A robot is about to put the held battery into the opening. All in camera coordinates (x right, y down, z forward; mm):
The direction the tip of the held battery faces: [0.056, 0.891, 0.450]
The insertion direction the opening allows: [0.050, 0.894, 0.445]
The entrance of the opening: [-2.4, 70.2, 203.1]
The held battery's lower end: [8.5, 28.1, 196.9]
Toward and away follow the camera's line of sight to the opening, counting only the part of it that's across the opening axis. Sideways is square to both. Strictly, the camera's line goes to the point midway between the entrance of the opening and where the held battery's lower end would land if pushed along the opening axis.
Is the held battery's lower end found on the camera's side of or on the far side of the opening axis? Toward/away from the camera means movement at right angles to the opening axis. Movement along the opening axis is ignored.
far side
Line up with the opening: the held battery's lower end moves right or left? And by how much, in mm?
13.2 mm left
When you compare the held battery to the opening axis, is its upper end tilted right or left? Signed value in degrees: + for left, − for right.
0
